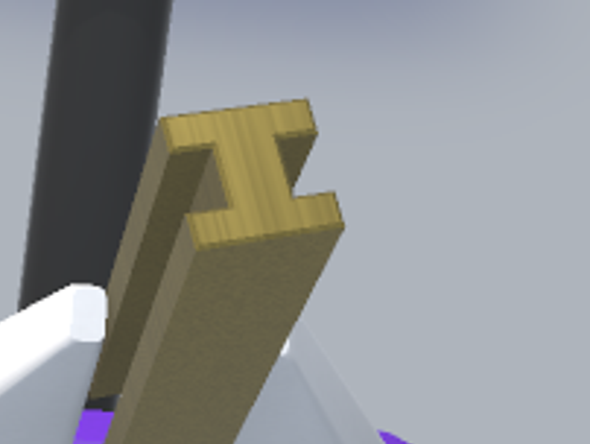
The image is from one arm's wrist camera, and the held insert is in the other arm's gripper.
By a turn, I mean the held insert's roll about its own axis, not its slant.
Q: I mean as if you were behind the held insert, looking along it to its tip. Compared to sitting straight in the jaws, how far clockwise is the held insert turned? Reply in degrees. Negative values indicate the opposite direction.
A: 16

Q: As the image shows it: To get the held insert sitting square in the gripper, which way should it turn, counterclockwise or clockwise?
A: clockwise

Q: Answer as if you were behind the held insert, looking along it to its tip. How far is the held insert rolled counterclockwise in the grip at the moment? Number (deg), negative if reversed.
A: -16
